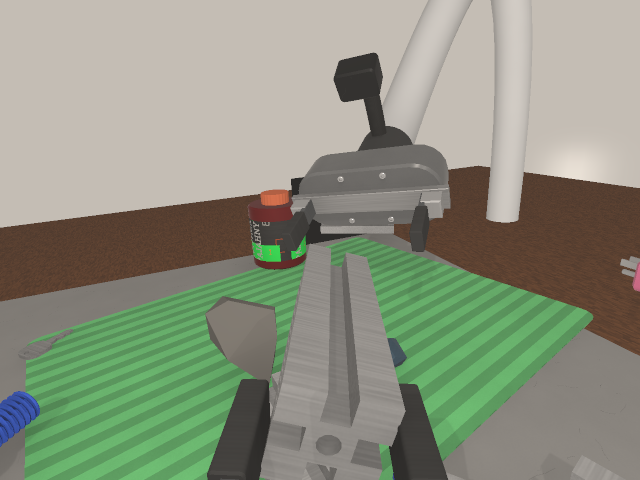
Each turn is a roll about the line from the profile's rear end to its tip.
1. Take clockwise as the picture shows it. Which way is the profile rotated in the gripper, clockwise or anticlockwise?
Clockwise
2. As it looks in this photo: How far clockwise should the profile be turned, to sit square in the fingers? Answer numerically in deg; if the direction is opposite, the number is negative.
-13
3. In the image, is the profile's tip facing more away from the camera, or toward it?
Away
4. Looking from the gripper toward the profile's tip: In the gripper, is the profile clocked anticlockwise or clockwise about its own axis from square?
Clockwise
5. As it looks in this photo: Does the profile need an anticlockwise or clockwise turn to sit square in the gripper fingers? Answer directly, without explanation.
Anticlockwise
